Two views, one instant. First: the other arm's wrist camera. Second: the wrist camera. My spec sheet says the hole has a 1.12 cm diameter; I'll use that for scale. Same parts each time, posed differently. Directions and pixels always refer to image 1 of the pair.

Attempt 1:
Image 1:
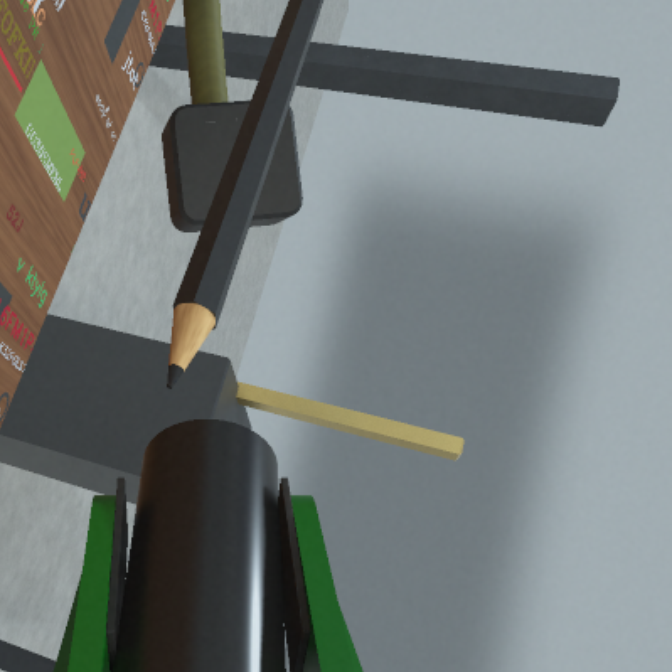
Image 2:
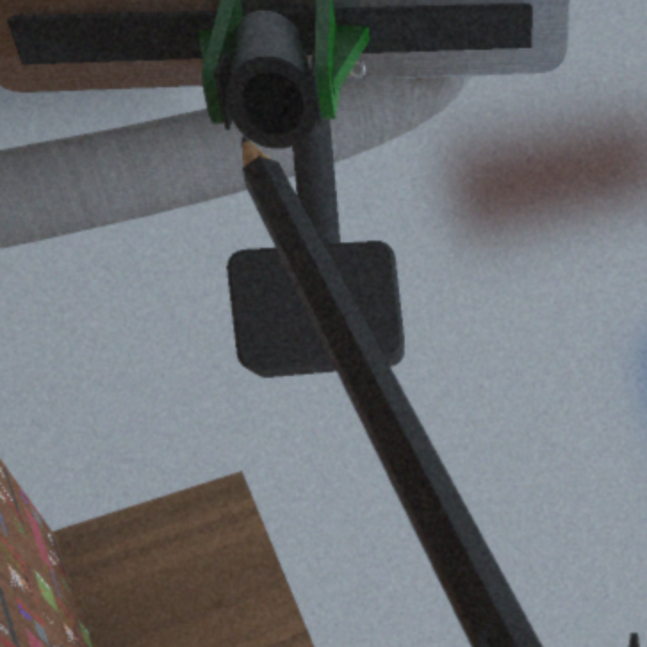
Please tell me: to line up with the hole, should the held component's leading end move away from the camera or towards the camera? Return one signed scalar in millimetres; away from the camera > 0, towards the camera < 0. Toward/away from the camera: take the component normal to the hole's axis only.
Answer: 2.5
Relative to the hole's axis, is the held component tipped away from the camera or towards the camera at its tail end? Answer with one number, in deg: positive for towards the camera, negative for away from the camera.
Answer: 15
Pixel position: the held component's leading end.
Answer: x=169, y=387
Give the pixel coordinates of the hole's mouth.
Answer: x=209, y=466
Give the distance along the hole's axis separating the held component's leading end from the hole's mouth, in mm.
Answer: 10.8 mm

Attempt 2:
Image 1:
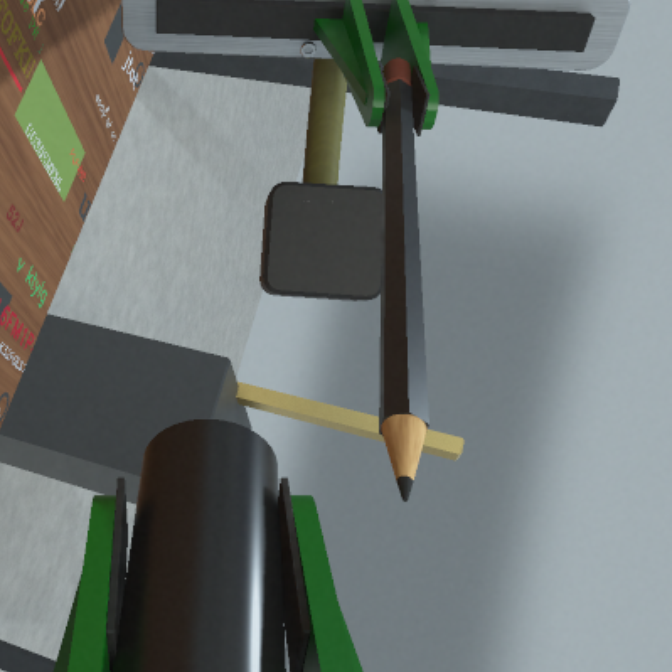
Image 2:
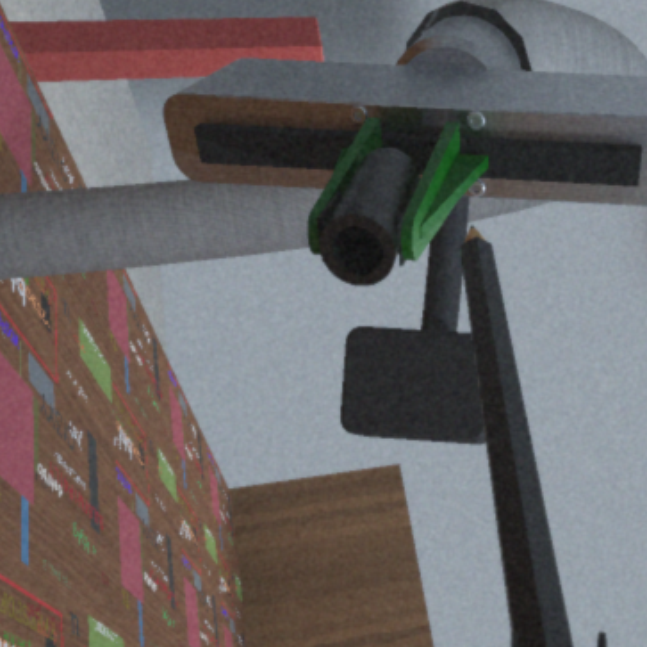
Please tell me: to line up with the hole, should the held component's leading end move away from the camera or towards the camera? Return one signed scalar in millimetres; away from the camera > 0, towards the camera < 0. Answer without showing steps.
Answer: -11.2
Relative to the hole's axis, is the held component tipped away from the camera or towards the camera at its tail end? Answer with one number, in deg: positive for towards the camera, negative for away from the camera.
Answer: 2
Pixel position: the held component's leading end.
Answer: x=405, y=499
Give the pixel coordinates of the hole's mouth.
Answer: x=209, y=466
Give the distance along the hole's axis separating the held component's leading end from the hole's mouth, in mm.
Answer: 2.7 mm

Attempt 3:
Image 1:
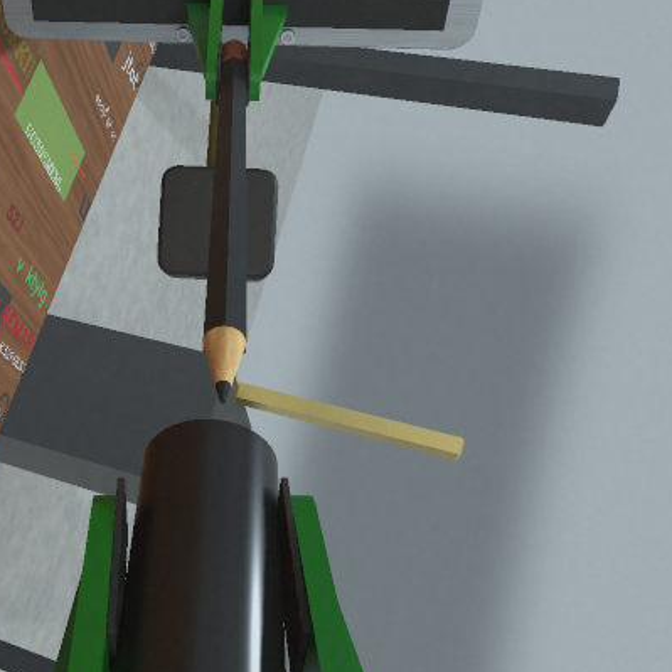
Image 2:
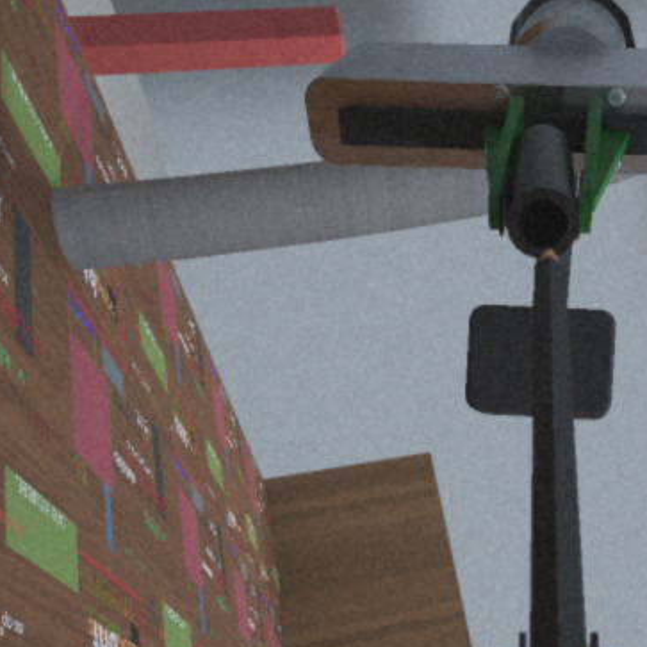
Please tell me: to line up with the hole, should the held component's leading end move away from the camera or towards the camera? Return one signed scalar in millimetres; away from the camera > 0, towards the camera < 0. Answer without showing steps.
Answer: 1.3
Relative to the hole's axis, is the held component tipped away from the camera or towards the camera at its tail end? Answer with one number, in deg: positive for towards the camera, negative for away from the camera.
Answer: 0
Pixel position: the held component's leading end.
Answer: x=222, y=401
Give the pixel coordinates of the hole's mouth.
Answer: x=209, y=466
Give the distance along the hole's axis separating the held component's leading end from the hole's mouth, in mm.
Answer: 10.1 mm
